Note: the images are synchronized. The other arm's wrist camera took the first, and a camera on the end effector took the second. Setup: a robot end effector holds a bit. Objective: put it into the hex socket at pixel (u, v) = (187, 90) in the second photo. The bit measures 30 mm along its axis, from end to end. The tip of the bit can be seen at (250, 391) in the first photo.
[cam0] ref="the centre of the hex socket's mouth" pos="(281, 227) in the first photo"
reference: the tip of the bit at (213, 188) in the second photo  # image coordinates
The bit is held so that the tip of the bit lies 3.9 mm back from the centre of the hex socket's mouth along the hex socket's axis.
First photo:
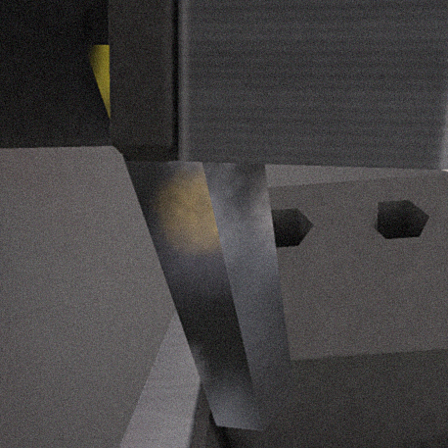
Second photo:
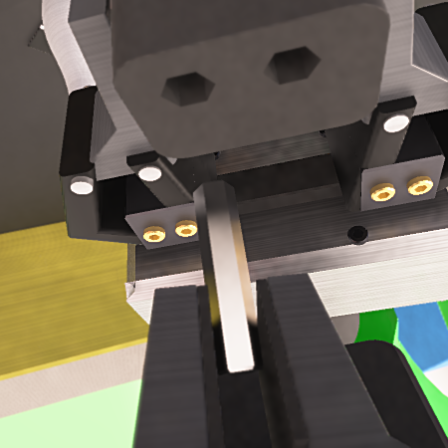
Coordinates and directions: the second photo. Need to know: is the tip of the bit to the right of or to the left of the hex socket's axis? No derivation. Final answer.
Right
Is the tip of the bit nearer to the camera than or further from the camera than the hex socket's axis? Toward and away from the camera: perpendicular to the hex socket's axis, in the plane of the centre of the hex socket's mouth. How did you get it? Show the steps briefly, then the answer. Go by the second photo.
The second photo: leading end at (213, 188), hex socket at (187, 90)
The first photo: leading end at (250, 391), hex socket at (281, 227)
Let g be the gap along the axis, d the offset away from the second photo's camera, and s the offset to the right in the second photo
s ≈ 2.0 mm
In the second photo it looks 17.1 mm out along the axis: 0.79 g + 0.61 d - 0.01 s = 17.1
In the first photo it looks -12.5 mm out along the axis: 0.74 g - 0.65 d - 0.18 s = -12.5
Solving: g = 3.9 mm, d = 23.1 mm
Answer: Further
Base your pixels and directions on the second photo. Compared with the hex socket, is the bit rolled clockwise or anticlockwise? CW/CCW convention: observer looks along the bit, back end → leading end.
Clockwise
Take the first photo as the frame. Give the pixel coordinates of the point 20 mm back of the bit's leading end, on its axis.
(205, 197)
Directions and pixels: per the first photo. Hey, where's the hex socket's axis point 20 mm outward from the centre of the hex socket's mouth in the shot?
(260, 75)
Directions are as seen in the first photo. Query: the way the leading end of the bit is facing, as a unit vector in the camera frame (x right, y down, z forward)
[0.04, 0.79, 0.61]
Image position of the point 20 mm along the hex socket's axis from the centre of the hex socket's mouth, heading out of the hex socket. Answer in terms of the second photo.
(203, 226)
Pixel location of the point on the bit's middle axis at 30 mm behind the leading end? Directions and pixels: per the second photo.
(240, 370)
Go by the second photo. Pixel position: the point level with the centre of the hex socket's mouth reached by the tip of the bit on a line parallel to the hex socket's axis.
(210, 168)
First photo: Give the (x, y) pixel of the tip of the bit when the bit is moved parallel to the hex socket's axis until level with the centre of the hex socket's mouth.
(257, 415)
